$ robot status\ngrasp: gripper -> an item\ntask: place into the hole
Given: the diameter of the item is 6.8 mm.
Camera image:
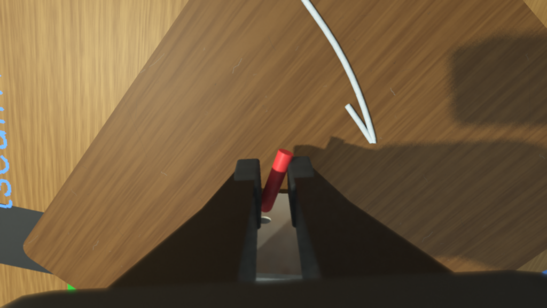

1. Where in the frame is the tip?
(263, 211)

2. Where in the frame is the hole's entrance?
(263, 220)

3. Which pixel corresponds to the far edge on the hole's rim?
(263, 216)

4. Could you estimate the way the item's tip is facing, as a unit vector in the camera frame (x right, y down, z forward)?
[-0.33, 0.88, 0.33]

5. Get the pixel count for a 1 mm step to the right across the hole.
2.1

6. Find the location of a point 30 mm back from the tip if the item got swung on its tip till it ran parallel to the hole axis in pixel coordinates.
(263, 148)

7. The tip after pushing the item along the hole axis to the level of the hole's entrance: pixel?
(263, 223)

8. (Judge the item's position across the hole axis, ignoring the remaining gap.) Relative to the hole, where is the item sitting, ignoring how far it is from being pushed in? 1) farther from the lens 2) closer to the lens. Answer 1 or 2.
2

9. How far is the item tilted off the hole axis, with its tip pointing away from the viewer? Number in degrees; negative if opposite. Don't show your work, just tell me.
4

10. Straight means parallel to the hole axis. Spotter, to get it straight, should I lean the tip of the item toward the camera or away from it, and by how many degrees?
Toward the camera, 4°

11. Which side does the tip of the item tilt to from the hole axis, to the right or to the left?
left

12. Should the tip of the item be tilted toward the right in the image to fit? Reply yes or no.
yes
